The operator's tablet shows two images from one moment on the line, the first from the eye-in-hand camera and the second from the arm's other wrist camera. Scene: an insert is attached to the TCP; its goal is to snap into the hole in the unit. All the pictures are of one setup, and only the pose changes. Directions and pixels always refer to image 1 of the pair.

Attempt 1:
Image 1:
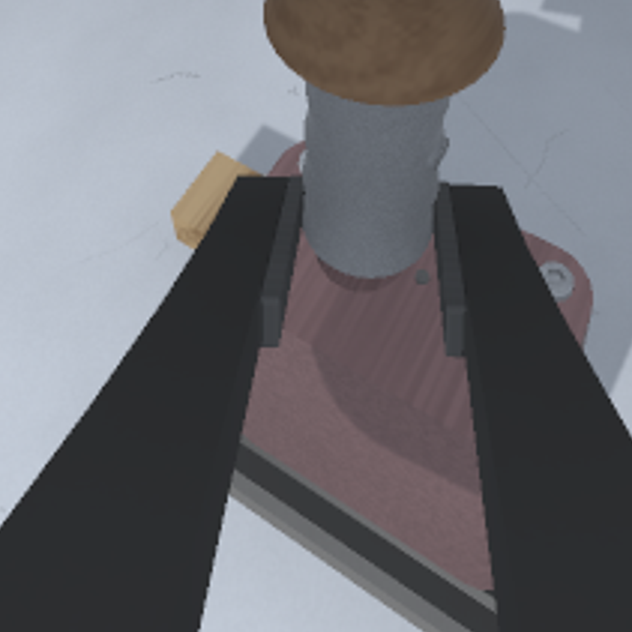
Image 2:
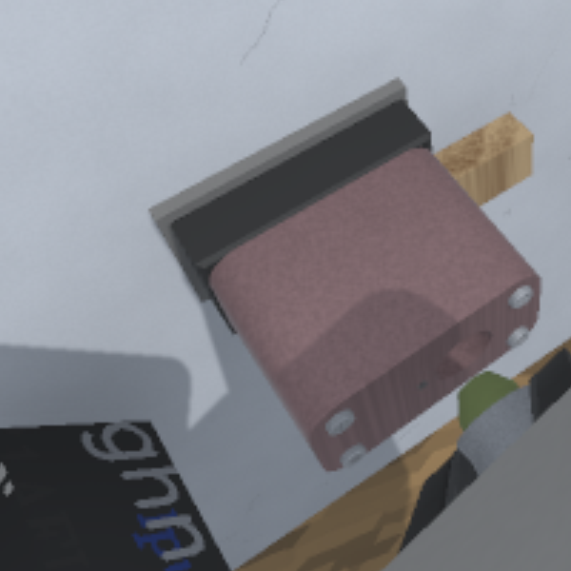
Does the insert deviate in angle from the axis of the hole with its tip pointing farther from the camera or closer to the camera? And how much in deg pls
1 deg closer
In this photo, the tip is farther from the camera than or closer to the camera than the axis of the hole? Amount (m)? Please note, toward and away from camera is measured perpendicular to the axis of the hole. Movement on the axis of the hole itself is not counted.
0.0053 m closer
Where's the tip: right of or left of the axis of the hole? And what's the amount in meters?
0.0003 m right
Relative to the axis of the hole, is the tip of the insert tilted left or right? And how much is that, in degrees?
3 deg left
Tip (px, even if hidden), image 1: (364, 250)

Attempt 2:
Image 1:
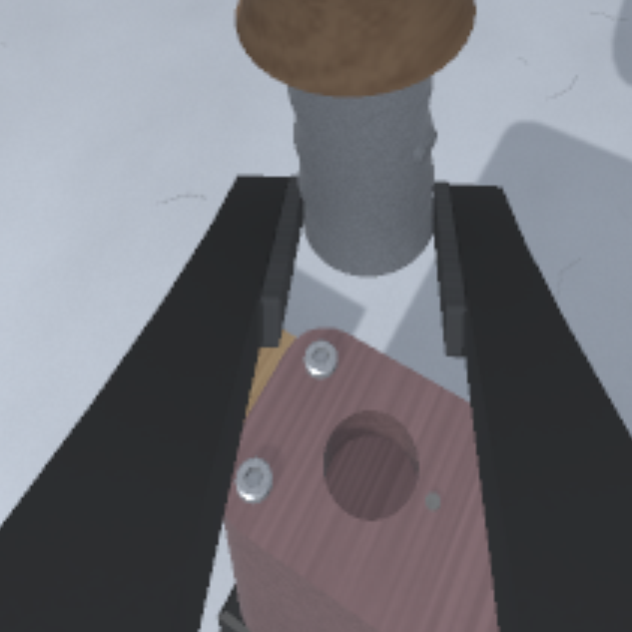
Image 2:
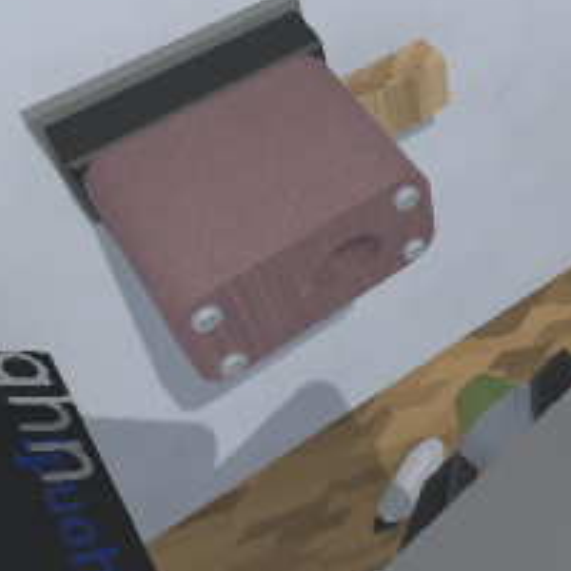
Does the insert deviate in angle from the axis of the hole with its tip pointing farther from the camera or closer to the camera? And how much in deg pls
4 deg closer
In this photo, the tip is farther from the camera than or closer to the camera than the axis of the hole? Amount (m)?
0.0120 m farther
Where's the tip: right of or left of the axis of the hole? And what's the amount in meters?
0.0006 m right
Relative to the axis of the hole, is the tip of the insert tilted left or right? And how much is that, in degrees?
2 deg right
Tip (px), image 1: (371, 251)

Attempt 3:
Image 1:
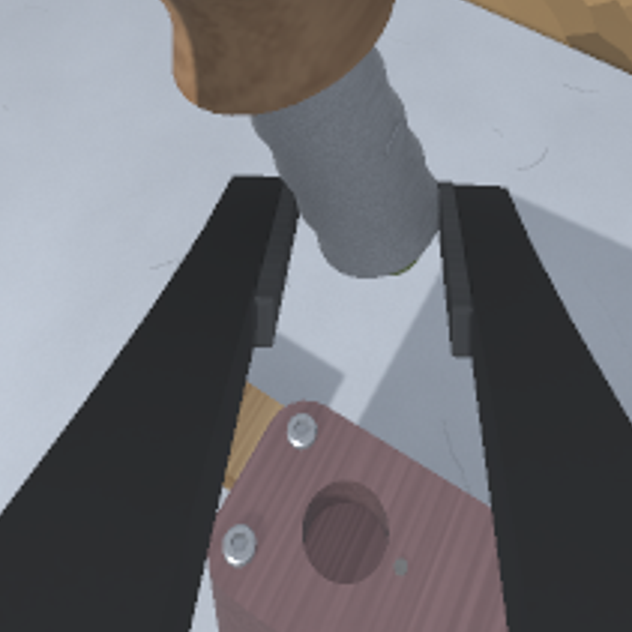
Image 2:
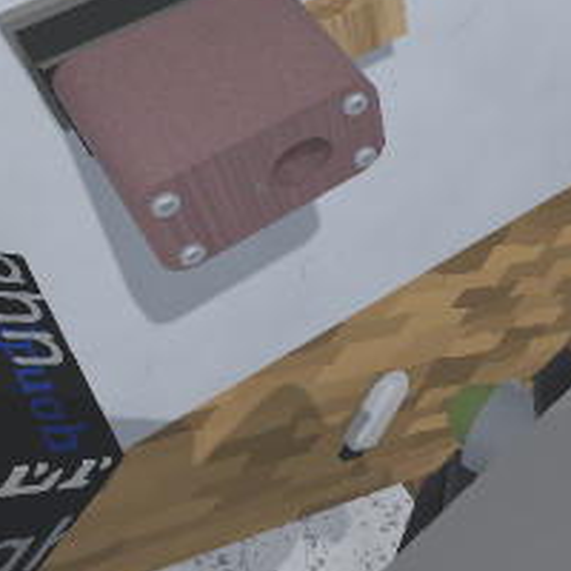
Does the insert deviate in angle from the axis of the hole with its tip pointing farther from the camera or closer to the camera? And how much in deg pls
2 deg closer
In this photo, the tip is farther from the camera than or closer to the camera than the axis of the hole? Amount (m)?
0.0093 m farther
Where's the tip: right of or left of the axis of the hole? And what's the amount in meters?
0.0066 m right
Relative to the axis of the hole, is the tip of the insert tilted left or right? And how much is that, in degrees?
19 deg right
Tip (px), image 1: (396, 249)

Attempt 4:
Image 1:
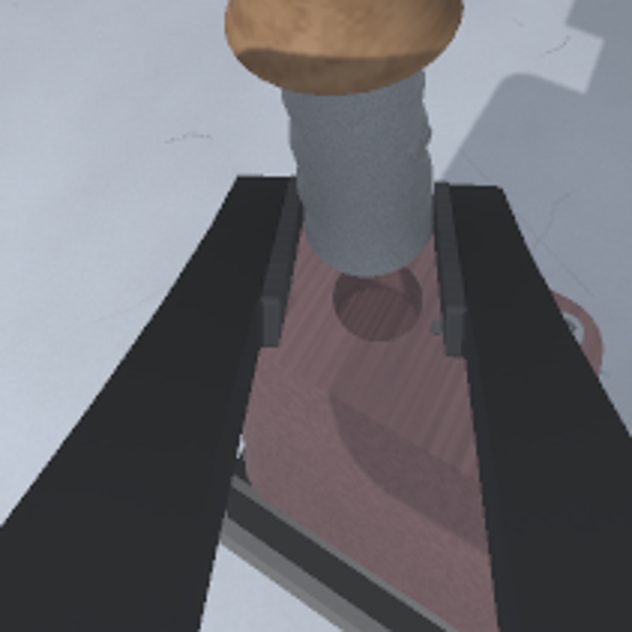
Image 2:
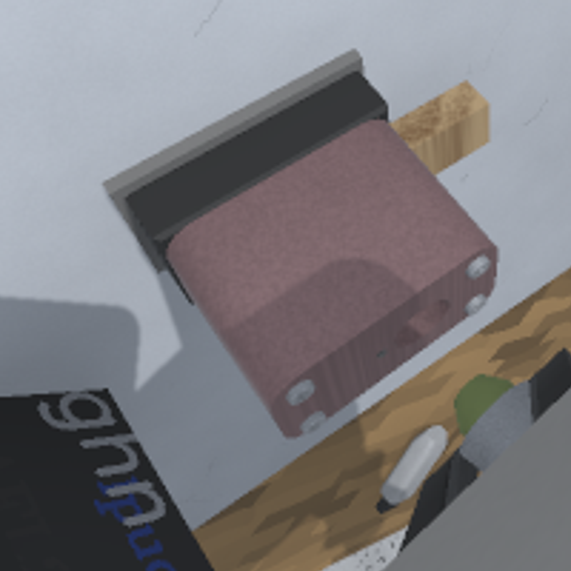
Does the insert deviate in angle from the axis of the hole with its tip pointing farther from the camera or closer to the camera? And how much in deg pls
1 deg farther
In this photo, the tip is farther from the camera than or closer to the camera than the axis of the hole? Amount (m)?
0.0056 m closer
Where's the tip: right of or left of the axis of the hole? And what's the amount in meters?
0.0006 m left
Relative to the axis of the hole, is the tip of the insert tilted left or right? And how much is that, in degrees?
5 deg right
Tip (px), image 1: (374, 251)

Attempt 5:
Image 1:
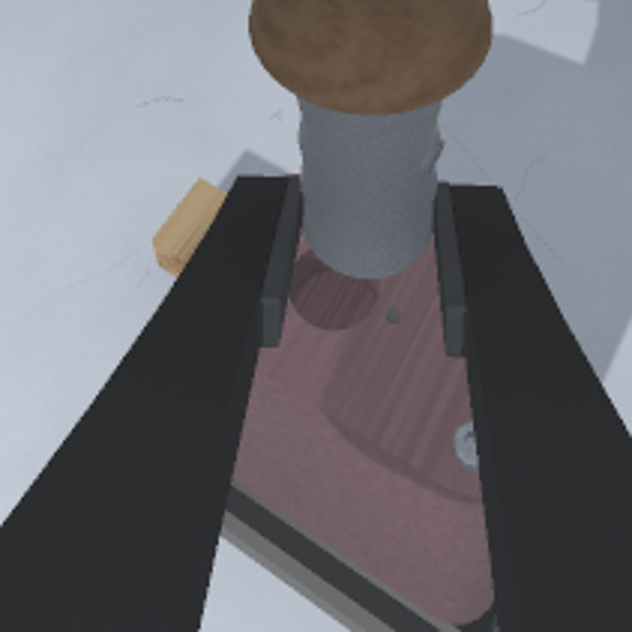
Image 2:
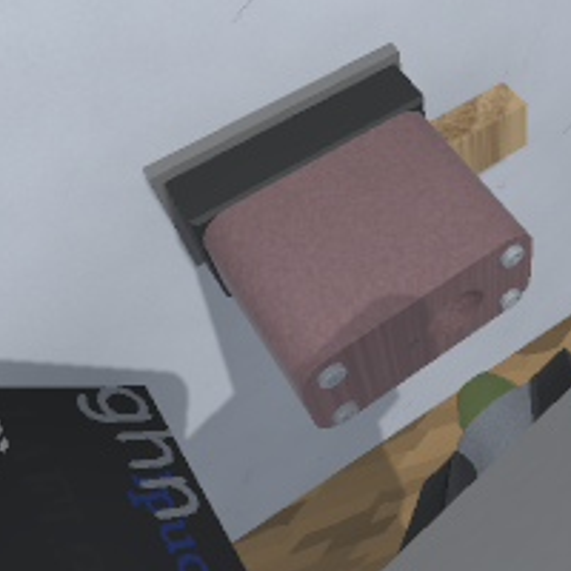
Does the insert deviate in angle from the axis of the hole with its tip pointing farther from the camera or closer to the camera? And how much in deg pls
0 deg
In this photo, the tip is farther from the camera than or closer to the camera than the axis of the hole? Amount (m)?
0.0036 m closer
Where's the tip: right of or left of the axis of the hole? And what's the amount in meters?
0.0046 m right
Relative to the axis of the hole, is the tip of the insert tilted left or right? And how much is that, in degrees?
0 deg
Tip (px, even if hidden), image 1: (367, 249)

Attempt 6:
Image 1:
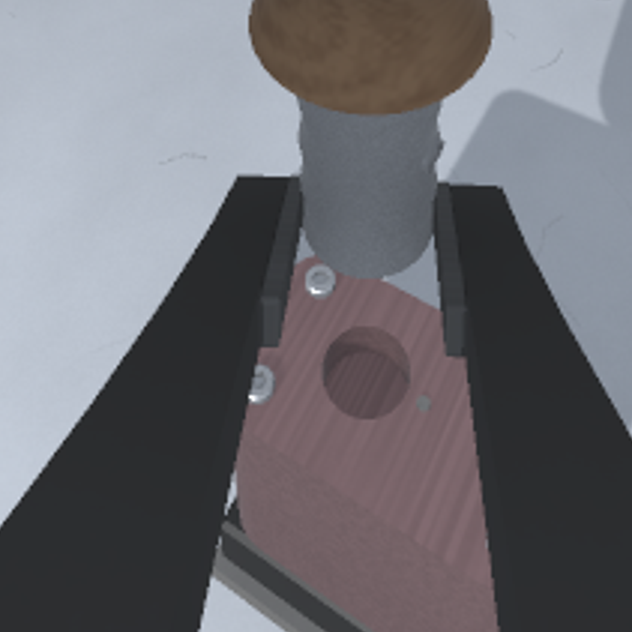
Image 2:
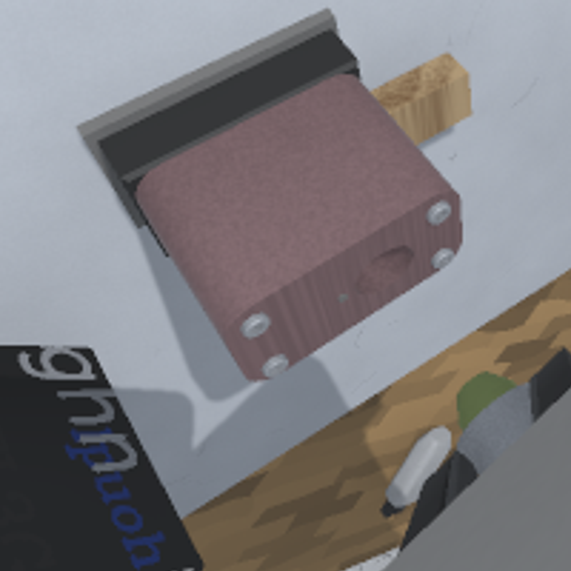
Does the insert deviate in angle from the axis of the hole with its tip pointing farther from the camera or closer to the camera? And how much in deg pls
0 deg
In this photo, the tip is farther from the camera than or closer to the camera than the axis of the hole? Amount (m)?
0.0000 m
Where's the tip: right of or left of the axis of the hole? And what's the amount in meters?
0.0000 m
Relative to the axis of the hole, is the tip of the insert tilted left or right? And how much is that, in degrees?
0 deg
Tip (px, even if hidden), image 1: (367, 249)
